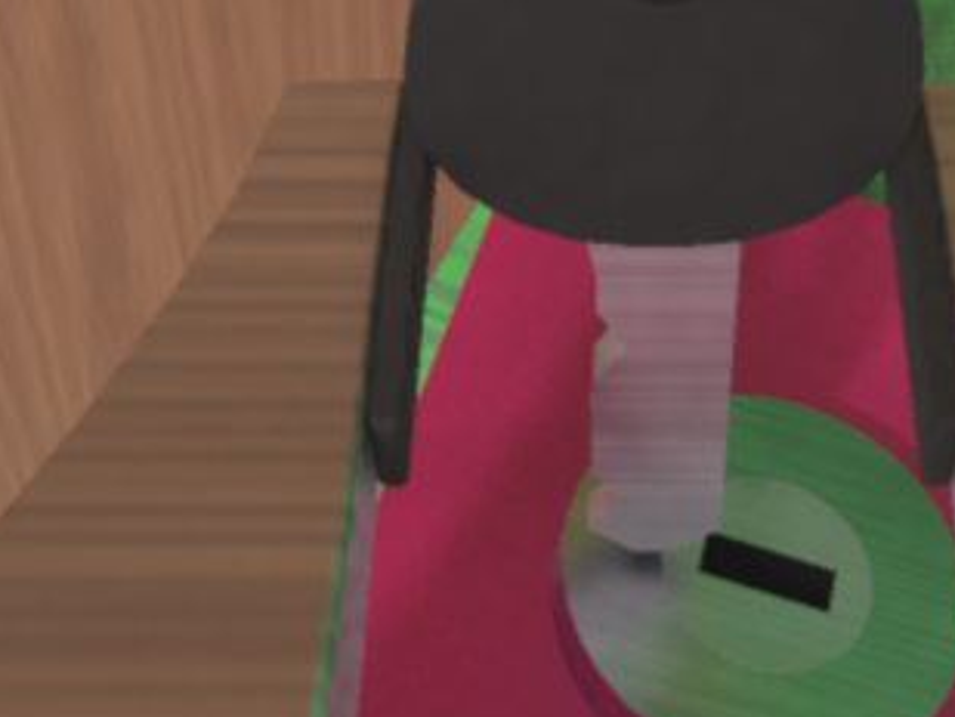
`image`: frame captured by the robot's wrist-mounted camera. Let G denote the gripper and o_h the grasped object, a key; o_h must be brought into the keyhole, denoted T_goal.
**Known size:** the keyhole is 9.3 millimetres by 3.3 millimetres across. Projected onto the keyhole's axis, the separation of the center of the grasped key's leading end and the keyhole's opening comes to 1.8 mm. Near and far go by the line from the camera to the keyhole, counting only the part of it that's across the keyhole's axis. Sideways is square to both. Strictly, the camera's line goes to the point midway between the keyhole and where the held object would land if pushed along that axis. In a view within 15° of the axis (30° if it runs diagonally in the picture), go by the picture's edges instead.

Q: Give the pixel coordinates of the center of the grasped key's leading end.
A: (653, 533)

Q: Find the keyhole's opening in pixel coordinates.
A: (767, 571)

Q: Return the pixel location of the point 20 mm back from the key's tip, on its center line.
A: (657, 361)

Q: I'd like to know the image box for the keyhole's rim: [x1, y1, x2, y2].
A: [697, 530, 837, 614]

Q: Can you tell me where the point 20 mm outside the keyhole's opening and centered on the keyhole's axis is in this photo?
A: (845, 409)

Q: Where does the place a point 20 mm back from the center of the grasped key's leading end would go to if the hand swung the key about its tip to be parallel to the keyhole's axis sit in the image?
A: (717, 364)

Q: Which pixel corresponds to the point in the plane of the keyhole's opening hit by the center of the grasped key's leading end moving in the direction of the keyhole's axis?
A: (648, 546)

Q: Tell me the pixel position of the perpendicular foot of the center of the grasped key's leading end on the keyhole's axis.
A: (773, 558)

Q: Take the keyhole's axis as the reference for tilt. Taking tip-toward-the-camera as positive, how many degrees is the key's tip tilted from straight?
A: -4.0 degrees

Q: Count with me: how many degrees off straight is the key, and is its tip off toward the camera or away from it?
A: 4.0 degrees, away from the camera.

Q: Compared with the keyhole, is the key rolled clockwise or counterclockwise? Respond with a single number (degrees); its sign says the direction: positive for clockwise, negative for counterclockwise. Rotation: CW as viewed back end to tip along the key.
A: -13.9
